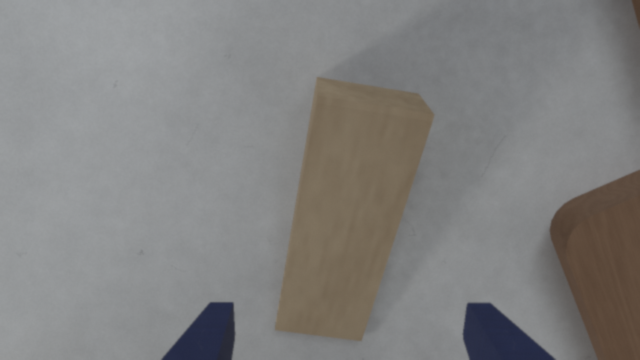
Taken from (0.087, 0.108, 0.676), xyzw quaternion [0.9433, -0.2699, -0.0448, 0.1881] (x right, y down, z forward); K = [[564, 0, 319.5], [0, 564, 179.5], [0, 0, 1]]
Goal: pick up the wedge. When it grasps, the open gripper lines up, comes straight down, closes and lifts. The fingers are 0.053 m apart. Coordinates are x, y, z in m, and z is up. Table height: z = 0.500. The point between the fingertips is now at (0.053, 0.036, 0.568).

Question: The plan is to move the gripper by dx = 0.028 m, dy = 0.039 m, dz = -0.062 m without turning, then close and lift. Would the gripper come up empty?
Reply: Yes.

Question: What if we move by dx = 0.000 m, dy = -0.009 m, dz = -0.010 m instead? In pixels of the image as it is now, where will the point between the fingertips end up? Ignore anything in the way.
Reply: (365, 319)

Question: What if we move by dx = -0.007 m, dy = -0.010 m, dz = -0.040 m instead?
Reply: (337, 271)
